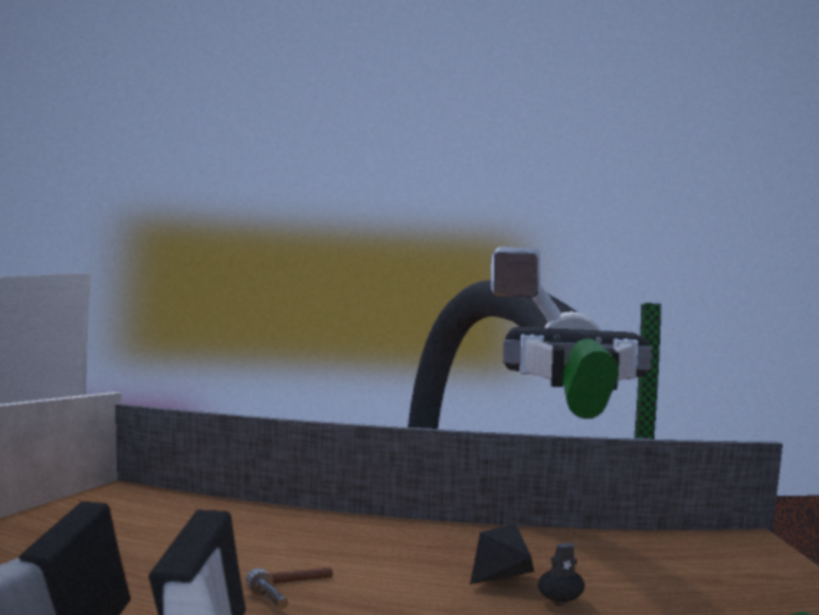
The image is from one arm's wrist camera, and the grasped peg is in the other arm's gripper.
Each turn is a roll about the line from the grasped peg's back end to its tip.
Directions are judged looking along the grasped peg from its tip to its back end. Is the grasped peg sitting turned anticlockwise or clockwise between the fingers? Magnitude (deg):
18° clockwise
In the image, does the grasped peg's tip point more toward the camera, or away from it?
Toward
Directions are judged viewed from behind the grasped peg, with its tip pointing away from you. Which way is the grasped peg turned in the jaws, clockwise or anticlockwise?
Anticlockwise
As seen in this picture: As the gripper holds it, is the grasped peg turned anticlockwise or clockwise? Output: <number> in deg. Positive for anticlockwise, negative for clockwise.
-18
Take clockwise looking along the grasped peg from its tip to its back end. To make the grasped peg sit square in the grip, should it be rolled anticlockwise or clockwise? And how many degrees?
18° anticlockwise
